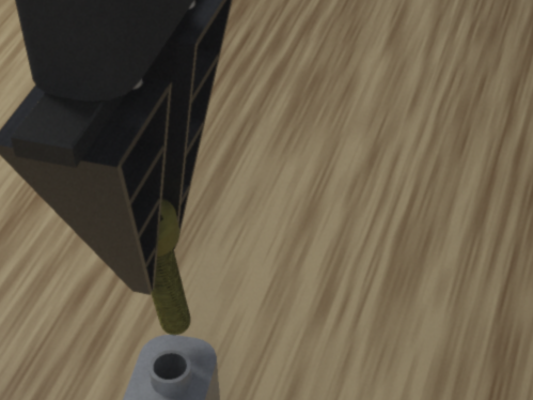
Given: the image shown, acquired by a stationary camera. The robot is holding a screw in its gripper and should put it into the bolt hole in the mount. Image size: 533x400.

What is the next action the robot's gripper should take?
Tilt the screw's top 4 degrees right and 12 degrees to the far side, pivoting on its tip. Shift the screw 3.5 mm left and 15.4 mm to the near side. Then guide it straight in.

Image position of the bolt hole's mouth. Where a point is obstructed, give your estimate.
(169, 366)

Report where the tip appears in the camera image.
(175, 322)

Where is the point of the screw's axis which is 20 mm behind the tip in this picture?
(167, 291)

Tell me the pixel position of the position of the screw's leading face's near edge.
(177, 335)

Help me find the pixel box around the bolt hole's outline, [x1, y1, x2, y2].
[153, 353, 186, 379]

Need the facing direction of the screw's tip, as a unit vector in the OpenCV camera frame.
[0.00, 0.51, 0.86]

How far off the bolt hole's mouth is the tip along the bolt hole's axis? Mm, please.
2.5 mm

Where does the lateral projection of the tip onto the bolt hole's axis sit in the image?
(169, 361)

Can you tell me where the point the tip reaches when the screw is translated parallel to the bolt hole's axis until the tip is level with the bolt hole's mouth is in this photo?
(176, 327)
